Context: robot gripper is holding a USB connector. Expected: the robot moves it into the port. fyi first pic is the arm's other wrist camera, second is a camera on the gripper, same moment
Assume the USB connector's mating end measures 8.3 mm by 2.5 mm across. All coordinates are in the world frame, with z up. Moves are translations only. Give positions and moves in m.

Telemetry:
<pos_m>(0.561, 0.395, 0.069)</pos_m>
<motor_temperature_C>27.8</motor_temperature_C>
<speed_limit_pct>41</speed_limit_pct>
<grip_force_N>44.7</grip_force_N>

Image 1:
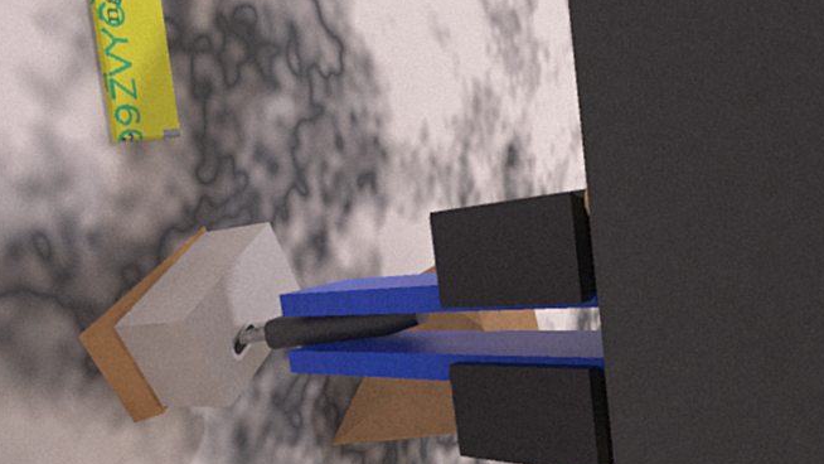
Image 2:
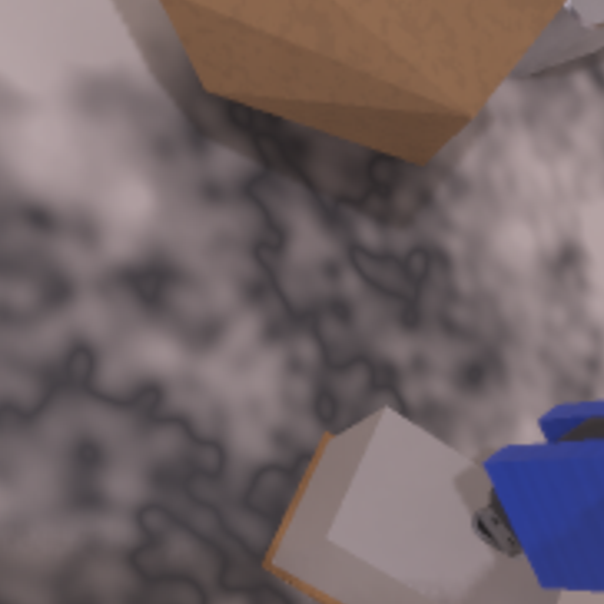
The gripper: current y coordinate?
0.395

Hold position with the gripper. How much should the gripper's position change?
(0.000, 0.000, 0.000)
